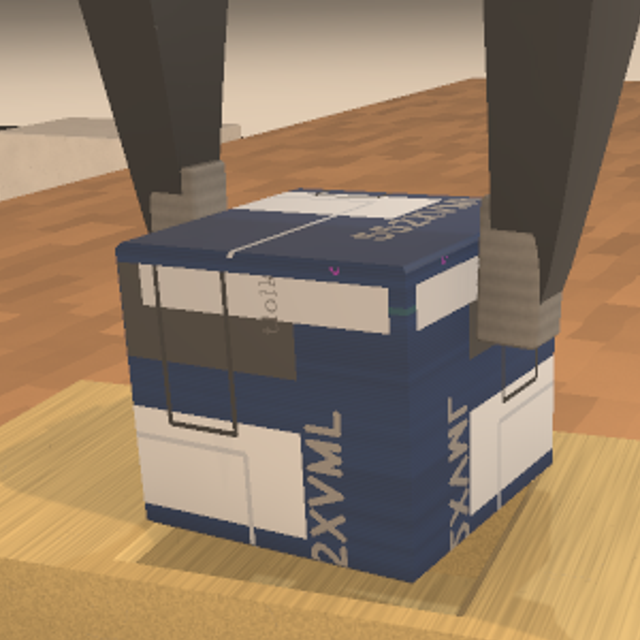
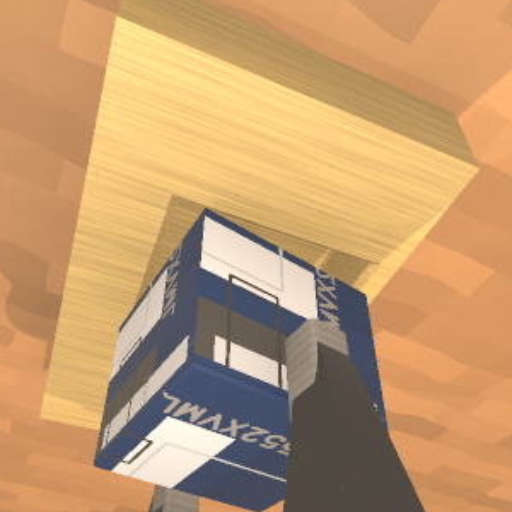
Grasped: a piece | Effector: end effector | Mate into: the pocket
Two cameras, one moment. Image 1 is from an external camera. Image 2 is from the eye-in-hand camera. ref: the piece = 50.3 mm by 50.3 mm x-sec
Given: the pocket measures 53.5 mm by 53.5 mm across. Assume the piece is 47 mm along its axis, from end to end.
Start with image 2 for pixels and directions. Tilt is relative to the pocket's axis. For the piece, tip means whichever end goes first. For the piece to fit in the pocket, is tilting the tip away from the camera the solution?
Yes
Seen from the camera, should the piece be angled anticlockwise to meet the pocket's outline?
Yes
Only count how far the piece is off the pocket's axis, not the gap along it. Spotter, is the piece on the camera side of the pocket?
Yes
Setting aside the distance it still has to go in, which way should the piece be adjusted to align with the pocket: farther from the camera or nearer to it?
Farther
